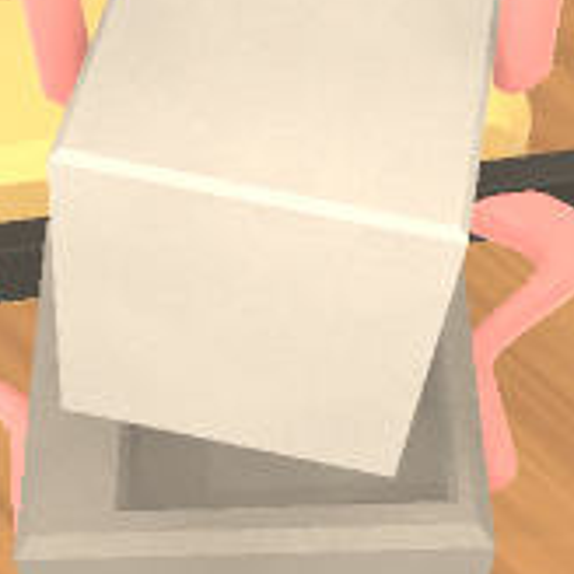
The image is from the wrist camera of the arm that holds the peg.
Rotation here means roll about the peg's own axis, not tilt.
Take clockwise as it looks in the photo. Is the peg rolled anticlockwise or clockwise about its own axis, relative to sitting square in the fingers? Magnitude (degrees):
11.5 degrees clockwise

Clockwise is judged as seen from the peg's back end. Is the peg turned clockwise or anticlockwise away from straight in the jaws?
Clockwise

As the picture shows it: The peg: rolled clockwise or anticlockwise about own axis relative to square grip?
Clockwise

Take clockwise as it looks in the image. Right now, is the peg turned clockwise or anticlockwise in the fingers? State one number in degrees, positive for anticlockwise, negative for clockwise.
-11.5
